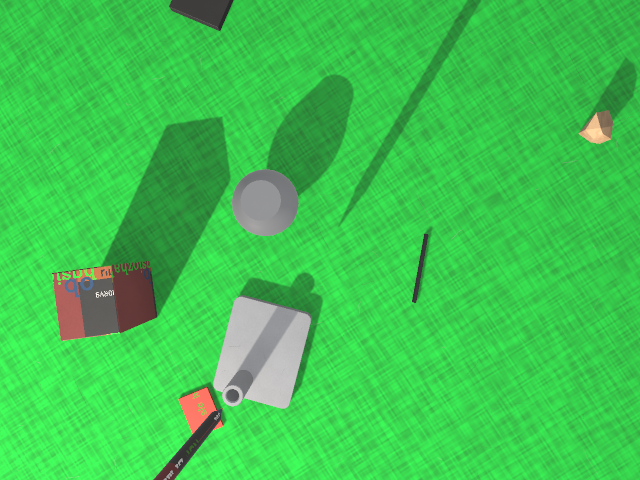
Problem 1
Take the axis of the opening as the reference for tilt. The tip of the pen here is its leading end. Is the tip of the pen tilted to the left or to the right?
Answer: The tip is tilted to the right.
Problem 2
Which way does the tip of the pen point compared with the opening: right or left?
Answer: Right
